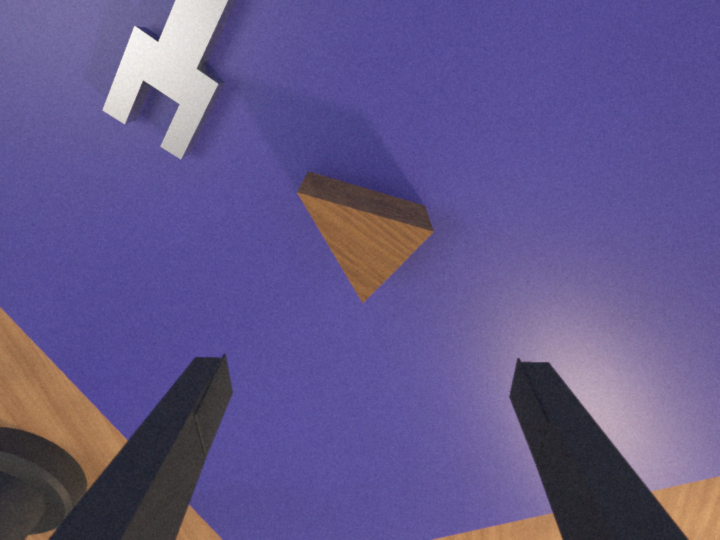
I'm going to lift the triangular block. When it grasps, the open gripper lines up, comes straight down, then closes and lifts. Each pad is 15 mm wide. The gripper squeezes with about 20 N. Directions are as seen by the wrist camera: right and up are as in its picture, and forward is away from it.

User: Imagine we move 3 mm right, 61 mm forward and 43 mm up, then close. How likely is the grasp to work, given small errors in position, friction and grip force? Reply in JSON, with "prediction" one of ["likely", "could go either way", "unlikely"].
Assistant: {"prediction": "could go either way"}

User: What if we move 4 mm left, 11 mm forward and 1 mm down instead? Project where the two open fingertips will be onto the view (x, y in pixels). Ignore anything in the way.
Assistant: [227, 367] and [487, 370]
